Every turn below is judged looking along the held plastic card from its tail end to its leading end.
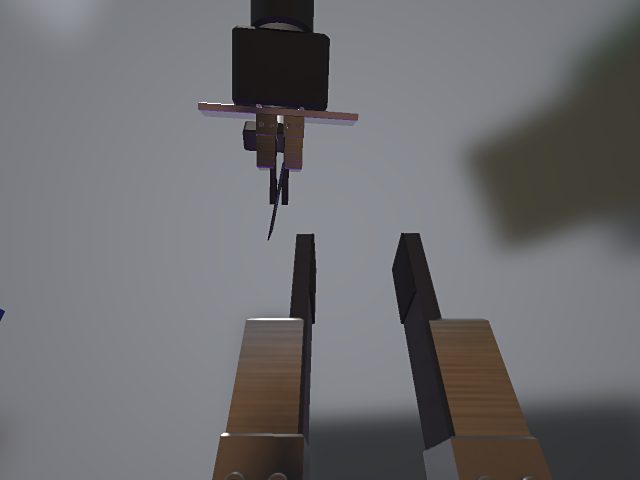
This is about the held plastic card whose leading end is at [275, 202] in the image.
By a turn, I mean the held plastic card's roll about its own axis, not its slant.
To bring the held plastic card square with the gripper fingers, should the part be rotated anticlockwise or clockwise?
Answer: clockwise
